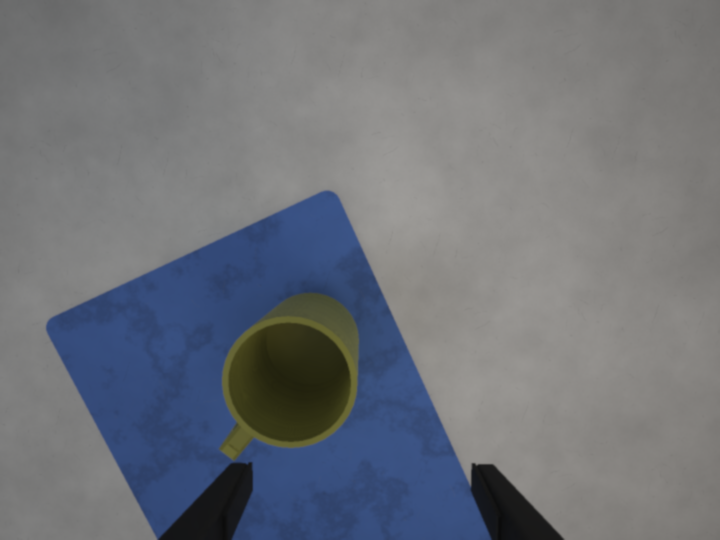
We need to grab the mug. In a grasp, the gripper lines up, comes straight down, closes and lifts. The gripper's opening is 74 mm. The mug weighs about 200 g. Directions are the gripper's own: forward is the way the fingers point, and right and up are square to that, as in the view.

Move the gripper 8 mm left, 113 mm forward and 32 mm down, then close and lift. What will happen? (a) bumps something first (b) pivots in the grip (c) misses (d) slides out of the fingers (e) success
a
